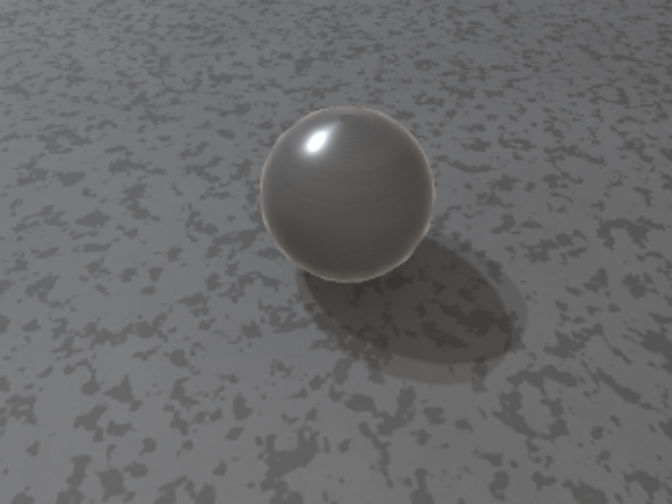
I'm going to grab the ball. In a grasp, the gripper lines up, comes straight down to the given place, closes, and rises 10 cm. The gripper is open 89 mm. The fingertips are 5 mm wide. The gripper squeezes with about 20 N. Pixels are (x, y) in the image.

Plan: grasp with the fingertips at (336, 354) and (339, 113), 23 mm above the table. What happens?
It's held firmly, and lifts cleanly.
